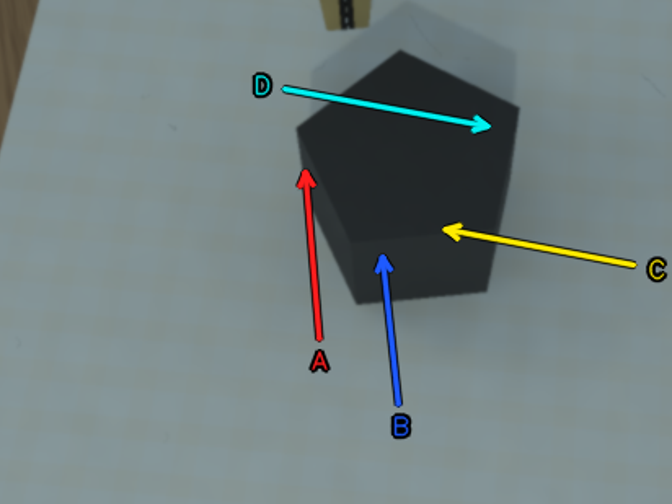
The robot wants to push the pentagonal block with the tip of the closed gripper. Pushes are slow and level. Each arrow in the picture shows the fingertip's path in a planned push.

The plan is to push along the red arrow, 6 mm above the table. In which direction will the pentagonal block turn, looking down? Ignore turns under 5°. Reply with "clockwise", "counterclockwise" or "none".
clockwise

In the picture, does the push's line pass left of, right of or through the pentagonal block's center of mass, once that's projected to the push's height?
Left of it

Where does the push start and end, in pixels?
From (319, 338) to (305, 172)
